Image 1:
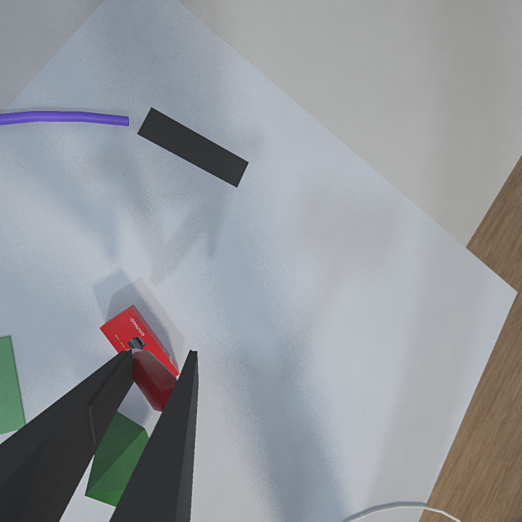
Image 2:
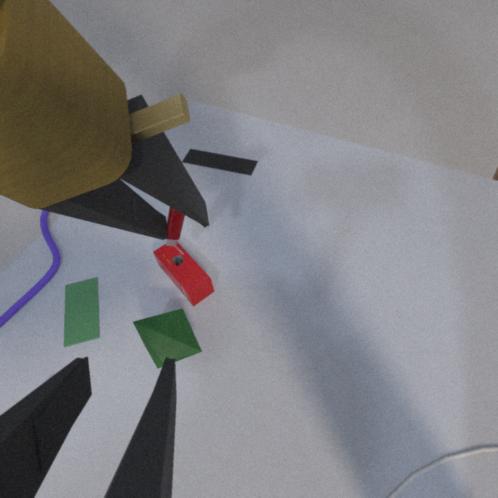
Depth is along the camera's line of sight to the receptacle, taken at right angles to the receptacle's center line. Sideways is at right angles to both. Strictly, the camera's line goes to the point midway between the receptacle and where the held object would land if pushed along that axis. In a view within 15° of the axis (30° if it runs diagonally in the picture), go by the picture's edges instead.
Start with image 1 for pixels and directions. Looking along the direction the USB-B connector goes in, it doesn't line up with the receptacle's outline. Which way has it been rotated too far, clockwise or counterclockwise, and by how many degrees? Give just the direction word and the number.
clockwise 36
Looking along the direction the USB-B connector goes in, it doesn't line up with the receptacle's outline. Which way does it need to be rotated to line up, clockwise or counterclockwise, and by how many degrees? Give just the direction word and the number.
counterclockwise 36
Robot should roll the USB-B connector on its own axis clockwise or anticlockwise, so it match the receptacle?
anticlockwise
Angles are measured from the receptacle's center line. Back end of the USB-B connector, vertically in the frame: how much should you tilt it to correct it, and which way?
6°, up
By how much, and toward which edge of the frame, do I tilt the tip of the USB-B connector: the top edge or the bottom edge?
6° toward the bottom edge
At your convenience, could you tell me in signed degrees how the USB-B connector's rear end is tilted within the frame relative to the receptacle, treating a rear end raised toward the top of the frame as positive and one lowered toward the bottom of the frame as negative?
-6°
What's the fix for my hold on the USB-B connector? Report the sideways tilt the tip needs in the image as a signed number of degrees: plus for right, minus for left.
18°
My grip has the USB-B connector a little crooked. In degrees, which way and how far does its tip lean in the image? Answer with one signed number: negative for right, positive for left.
18°
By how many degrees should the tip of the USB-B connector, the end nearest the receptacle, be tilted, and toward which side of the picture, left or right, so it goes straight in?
18° to the right
